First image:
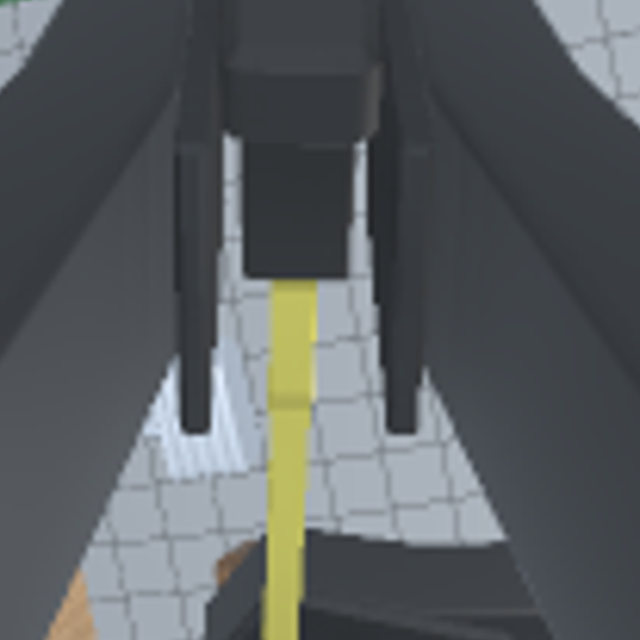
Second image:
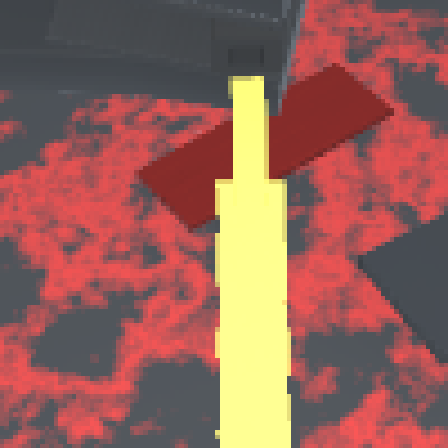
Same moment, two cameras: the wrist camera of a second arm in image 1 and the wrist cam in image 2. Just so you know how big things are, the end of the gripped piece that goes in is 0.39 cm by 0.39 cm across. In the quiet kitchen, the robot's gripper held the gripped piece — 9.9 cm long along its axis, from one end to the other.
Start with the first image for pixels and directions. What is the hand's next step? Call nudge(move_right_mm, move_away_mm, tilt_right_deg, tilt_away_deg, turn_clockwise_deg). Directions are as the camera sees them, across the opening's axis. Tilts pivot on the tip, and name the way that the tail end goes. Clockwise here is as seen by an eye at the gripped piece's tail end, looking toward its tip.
nudge(0.0, -0.2, 0, 0, 0)
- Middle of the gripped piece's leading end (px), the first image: (294, 272)
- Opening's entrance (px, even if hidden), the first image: (295, 241)
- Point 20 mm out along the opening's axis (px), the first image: (291, 394)
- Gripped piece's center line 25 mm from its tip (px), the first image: (287, 450)
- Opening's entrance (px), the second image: (246, 56)
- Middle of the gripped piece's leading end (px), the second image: (248, 84)
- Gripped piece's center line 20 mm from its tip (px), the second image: (251, 238)
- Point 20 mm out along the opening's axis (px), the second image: (249, 206)
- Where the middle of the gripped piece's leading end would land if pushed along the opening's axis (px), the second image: (247, 56)
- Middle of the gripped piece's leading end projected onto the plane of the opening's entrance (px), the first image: (295, 240)
